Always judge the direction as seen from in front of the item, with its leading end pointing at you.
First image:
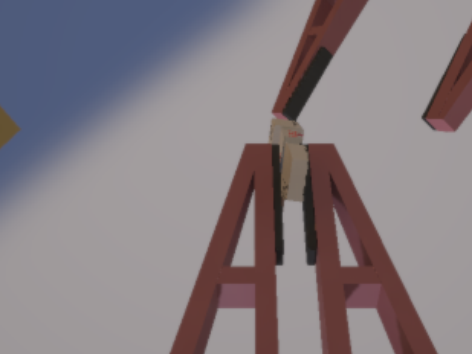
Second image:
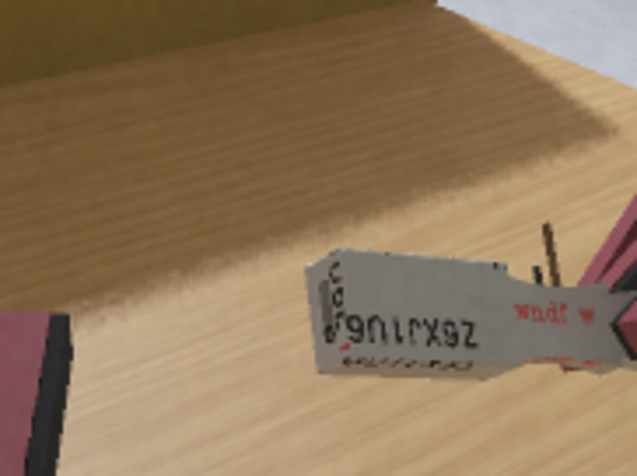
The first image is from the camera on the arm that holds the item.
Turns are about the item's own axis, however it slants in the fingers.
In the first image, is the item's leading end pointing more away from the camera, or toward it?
away

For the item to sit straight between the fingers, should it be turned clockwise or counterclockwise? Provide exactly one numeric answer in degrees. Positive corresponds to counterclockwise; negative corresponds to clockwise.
-8

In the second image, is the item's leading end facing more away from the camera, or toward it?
toward
